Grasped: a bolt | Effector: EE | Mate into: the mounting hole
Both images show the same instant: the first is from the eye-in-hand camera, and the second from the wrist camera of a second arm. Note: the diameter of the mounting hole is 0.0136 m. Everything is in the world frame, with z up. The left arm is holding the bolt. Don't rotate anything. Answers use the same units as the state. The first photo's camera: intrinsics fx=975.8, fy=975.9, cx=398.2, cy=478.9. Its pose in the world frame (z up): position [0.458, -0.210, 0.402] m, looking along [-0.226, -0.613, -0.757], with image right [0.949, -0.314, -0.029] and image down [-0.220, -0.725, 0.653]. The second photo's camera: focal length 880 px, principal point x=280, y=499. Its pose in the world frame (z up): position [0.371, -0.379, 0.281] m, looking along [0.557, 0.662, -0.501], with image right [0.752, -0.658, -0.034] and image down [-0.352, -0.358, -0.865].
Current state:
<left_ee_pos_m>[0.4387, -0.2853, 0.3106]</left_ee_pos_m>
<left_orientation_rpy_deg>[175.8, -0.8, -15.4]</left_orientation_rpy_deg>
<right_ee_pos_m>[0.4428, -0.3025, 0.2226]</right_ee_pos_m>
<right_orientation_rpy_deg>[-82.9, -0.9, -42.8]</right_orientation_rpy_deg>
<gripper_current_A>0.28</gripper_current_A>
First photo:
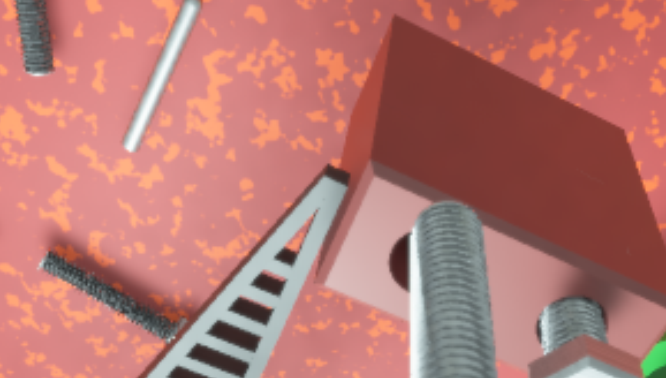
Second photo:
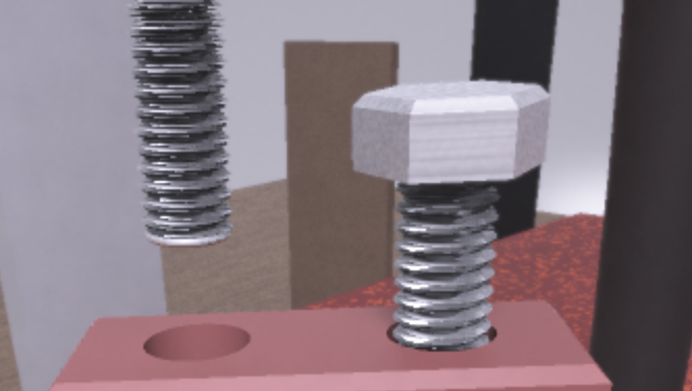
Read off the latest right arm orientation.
[-82.9, -0.9, -42.8]
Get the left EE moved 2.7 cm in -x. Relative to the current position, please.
[-0.0270, 0.0000, 0.0000]
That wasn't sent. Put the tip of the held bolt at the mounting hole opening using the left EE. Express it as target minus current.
[-0.0068, -0.0097, -0.0103]
